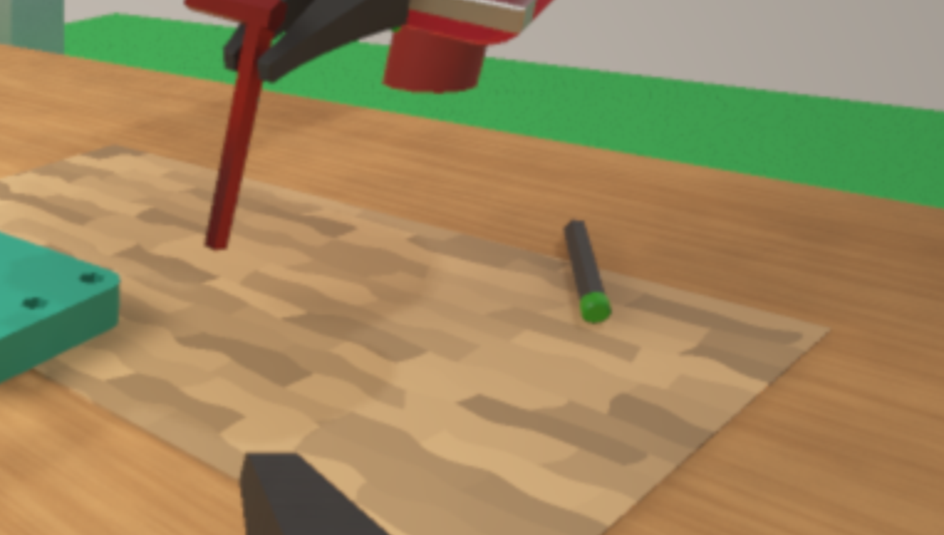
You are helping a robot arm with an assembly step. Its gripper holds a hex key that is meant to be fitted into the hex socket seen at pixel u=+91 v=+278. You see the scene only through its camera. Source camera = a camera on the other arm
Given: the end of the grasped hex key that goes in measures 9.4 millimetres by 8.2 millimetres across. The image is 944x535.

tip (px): (215, 245)
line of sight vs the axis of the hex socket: 66°
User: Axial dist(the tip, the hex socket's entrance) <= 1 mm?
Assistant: no
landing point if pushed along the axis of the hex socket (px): (213, 264)
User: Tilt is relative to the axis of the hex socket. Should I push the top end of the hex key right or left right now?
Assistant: Left
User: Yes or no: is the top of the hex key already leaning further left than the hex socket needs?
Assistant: no
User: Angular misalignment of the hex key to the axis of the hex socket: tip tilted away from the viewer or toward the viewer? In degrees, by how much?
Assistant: away, 6°
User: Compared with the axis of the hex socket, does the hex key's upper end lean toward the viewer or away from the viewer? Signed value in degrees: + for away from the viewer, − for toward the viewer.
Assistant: -6
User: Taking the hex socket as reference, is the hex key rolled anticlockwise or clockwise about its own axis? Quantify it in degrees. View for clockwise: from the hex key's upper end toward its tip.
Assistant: Hard to tell from this view: probably between 17° clockwise and 25° anticlockwise. A closer look or another angle would help.
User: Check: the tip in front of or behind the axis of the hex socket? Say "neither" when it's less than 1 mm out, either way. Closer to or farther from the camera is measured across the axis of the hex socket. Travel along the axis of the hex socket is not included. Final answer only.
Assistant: behind
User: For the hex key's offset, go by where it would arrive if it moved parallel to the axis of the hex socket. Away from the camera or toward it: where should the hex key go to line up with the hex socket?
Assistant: Toward it
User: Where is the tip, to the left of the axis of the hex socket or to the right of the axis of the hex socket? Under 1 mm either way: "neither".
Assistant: right
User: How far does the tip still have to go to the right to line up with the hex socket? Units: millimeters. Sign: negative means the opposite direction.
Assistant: -42
